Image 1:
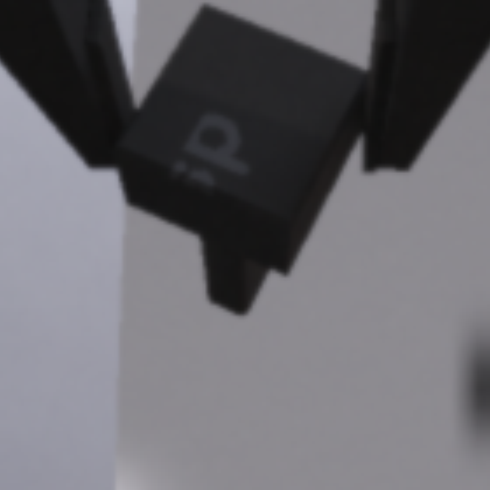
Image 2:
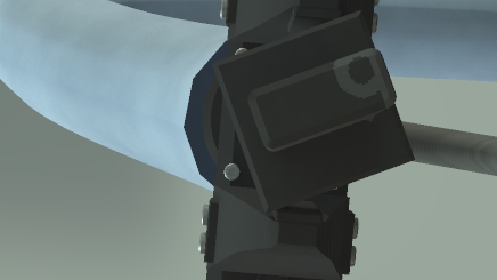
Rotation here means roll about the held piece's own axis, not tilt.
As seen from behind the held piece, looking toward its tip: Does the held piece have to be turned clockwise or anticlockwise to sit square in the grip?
anticlockwise
